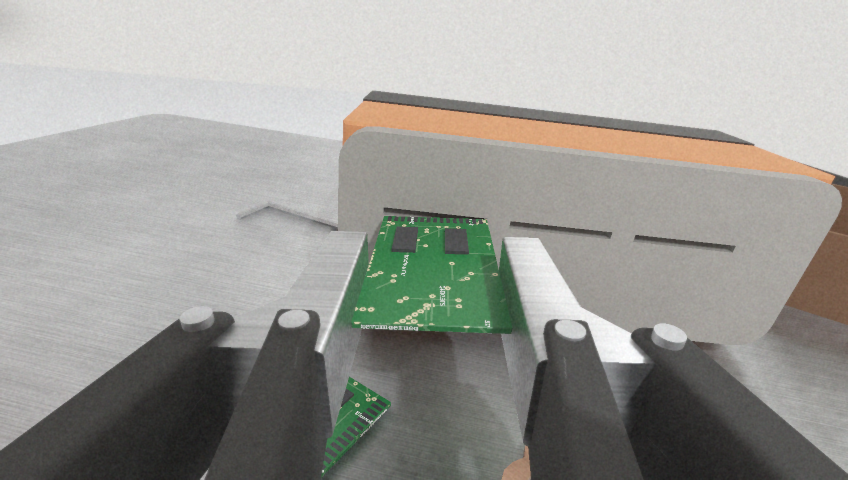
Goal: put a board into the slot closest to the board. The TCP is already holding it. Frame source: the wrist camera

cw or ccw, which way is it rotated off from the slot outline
ccw
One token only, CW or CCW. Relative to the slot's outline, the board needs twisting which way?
CW
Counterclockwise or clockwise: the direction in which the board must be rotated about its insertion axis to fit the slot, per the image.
clockwise
